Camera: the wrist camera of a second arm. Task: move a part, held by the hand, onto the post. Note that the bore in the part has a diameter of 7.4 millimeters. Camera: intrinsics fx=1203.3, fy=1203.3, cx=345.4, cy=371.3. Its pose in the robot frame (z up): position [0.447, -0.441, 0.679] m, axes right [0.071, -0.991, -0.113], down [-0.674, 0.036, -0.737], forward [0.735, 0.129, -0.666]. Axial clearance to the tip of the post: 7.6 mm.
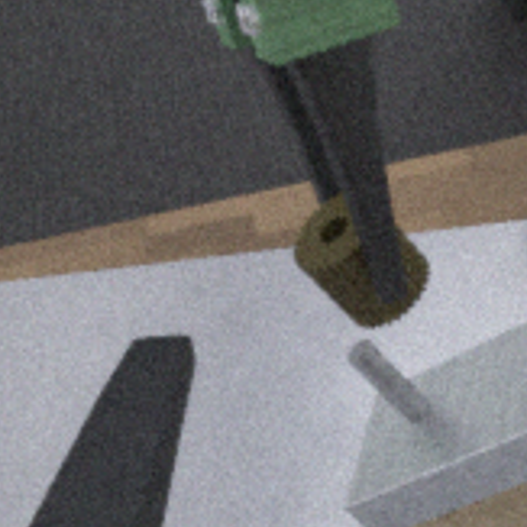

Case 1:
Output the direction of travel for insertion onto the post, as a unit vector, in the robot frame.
[-0.08, -0.56, -0.82]

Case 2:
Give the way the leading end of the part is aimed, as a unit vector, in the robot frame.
[0.14, -0.46, -0.88]

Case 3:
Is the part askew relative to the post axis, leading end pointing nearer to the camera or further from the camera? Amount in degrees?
further, 14 deg

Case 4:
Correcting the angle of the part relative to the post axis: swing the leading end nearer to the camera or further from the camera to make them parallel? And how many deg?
nearer, 14 deg

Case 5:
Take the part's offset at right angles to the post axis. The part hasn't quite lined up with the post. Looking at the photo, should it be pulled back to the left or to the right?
It should be pulled back to the left.

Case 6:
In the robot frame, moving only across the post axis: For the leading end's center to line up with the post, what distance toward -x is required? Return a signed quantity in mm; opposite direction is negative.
3

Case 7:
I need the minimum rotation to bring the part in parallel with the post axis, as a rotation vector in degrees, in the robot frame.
[-7, 11, -7]

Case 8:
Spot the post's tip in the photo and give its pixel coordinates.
(358, 349)

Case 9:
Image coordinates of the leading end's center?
(389, 289)

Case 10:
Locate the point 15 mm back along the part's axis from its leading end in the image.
(352, 250)

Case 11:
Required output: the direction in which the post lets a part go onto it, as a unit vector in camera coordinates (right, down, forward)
[0.64, 0.64, 0.42]

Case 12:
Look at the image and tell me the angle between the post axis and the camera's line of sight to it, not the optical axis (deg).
66 deg

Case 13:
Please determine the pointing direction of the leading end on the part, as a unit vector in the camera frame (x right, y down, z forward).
[0.56, 0.53, 0.63]

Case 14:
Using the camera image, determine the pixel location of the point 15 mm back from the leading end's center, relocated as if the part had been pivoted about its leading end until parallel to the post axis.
(347, 244)

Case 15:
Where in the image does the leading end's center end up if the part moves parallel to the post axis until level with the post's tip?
(410, 311)
